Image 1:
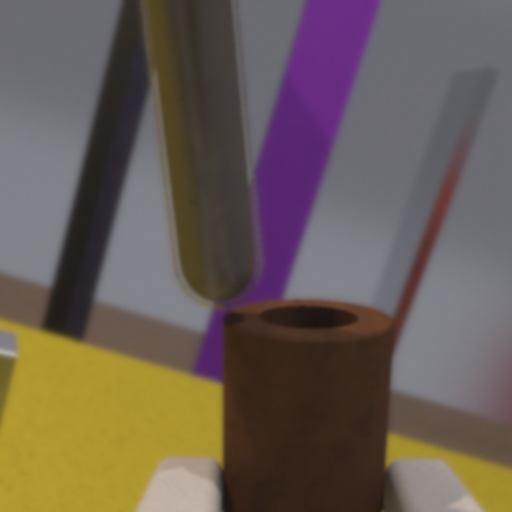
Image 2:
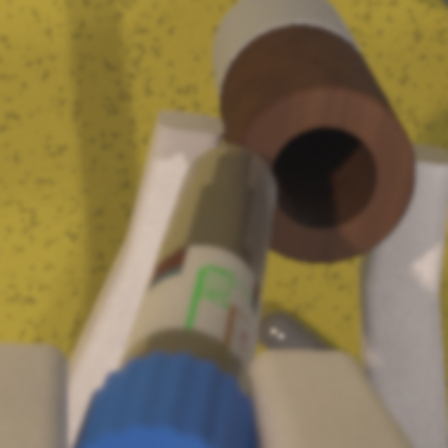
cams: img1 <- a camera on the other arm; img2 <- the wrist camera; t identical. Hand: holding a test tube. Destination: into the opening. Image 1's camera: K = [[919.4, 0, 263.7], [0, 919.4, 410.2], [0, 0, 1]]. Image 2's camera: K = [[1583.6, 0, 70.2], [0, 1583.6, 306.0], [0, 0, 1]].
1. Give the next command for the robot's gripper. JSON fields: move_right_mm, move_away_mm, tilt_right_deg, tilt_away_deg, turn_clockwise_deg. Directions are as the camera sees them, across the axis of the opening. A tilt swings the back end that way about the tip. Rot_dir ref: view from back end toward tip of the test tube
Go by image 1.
{"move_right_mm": 11.5, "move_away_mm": 1.6, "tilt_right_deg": 6, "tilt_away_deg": 0, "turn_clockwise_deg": 0}
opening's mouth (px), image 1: (308, 316)
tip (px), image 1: (222, 306)
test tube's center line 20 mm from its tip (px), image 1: (205, 149)
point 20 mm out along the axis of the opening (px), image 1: (313, 162)
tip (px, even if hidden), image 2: (231, 180)
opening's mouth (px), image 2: (323, 178)
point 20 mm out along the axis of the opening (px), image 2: (340, 228)
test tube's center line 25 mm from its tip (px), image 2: (216, 242)
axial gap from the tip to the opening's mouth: 2 mm
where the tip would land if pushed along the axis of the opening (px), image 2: (230, 176)
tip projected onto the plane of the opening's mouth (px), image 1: (222, 318)
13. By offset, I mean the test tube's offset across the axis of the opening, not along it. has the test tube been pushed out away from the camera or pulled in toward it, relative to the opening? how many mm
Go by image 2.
pulled in toward the camera, 3 mm
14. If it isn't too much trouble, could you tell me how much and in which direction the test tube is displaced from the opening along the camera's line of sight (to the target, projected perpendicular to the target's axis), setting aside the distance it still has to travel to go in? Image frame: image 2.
3 mm toward the camera
